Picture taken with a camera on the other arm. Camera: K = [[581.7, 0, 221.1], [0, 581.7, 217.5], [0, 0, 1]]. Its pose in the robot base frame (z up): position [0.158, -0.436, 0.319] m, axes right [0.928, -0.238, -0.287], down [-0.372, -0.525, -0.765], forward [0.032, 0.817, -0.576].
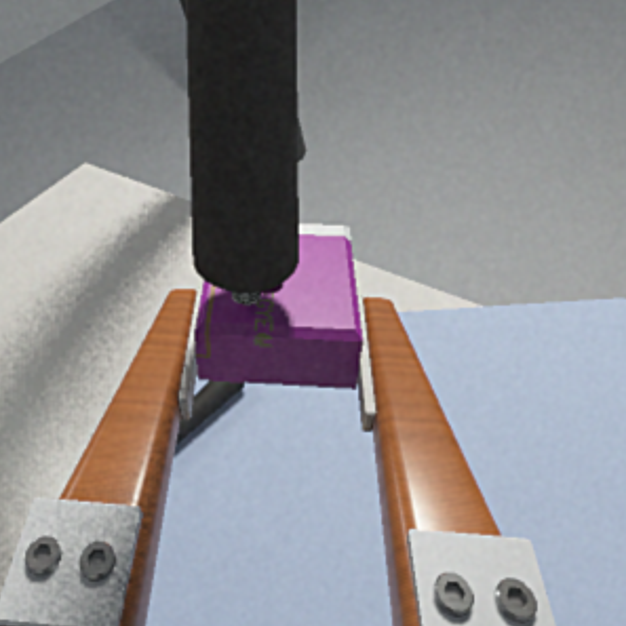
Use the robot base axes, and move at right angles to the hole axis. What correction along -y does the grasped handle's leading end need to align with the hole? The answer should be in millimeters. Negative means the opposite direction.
-3.8
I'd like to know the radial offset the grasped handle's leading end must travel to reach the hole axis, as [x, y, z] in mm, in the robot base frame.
[5.7, 3.8, -1.3]
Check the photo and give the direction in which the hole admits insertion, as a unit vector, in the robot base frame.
[-0.25, 0.05, -0.97]
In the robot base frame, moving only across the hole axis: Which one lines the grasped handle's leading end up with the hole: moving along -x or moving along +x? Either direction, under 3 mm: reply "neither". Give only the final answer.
+x
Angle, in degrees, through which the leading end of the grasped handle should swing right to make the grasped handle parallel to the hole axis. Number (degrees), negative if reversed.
0
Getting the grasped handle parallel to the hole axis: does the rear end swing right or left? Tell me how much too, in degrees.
0°
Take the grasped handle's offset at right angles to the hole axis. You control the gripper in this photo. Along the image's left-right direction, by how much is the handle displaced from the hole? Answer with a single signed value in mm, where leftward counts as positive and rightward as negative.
+4.5 mm
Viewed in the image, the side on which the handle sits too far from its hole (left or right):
Left
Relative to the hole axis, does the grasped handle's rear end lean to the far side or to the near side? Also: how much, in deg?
Far side, 1°
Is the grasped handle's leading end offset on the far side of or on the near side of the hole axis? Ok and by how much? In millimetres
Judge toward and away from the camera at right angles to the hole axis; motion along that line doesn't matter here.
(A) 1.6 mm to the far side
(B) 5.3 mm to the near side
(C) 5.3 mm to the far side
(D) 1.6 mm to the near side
B
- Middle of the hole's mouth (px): (268, 283)
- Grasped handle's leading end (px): (246, 295)
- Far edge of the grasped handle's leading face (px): (246, 286)
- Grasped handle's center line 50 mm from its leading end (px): (241, 55)
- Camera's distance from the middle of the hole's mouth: 12.4 cm
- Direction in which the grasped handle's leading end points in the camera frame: [0.04, 0.82, 0.58]
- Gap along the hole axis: 1.4 mm
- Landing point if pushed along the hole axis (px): (246, 300)
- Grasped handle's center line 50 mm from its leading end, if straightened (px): (243, 56)
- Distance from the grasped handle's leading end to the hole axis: 7.0 mm
